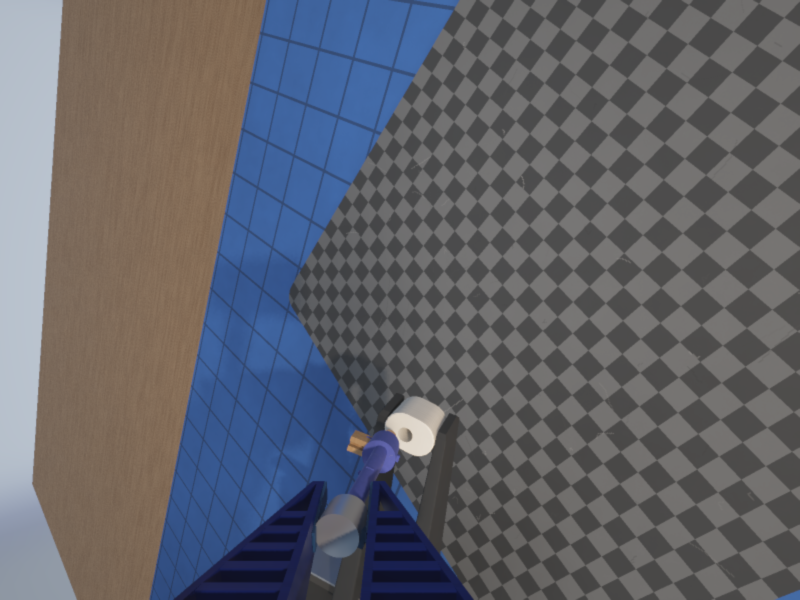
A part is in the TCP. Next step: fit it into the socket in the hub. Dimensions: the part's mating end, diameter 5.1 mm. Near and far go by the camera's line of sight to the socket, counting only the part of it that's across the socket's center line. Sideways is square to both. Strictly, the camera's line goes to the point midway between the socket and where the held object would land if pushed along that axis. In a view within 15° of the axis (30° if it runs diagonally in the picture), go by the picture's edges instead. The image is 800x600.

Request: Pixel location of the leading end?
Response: (389, 436)

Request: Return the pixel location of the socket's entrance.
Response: (405, 434)

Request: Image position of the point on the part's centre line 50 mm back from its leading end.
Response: (349, 511)

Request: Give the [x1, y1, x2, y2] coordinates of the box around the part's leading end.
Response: [382, 429, 396, 442]

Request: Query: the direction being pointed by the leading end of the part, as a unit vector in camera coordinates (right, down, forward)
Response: [0.19, -0.13, 0.97]

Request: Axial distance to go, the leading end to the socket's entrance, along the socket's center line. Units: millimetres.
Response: 3.2 mm

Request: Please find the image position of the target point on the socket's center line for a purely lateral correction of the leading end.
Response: (401, 438)

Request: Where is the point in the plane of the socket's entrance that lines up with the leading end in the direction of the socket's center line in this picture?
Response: (393, 432)

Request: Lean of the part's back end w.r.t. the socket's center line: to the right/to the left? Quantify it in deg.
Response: Right, 6 degrees

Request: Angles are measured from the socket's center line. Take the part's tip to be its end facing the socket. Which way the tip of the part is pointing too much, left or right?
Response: It points too much to the left.

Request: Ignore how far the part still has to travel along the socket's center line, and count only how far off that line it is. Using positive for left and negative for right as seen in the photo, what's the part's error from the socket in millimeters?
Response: +4.1 mm

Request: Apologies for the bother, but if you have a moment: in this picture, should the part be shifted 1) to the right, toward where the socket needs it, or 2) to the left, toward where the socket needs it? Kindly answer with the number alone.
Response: 1

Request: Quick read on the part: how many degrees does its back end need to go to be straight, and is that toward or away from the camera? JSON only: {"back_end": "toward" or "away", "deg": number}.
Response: {"back_end": "away", "deg": 11}
